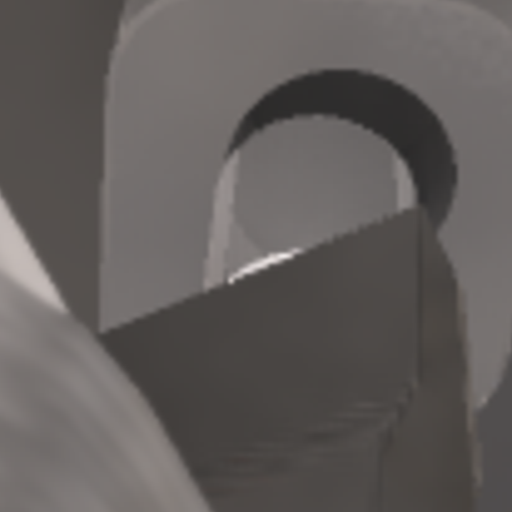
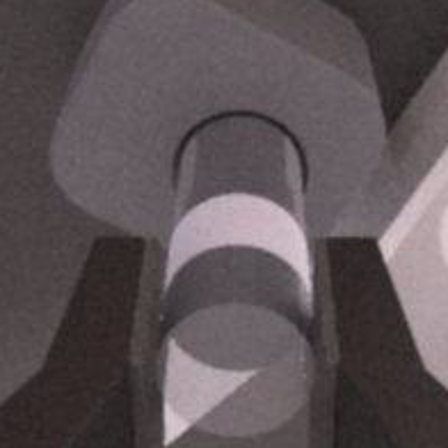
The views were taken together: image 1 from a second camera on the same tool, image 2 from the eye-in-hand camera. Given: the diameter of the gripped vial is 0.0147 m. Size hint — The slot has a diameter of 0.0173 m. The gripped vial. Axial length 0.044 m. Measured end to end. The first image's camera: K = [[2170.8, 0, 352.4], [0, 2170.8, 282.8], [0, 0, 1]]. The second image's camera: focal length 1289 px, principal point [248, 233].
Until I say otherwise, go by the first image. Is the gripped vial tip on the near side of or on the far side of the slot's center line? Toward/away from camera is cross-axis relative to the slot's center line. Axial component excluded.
Far side
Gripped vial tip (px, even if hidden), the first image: [316, 201]
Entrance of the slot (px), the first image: [340, 176]
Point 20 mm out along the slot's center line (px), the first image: [338, 304]
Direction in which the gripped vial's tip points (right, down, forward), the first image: [0.00, -0.47, 0.88]
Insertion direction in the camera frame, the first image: [0.00, -0.47, 0.88]
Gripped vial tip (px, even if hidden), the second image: [240, 169]
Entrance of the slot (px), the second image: [239, 174]
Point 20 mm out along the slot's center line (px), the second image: [238, 250]
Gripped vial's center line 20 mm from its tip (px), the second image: [238, 246]
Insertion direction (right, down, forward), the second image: [0.00, -0.47, 0.89]
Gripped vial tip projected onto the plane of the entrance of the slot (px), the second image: [240, 159]
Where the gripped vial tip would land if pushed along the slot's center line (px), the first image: [316, 185]

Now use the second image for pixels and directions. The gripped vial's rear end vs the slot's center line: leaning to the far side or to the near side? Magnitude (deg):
0.1° to the near side
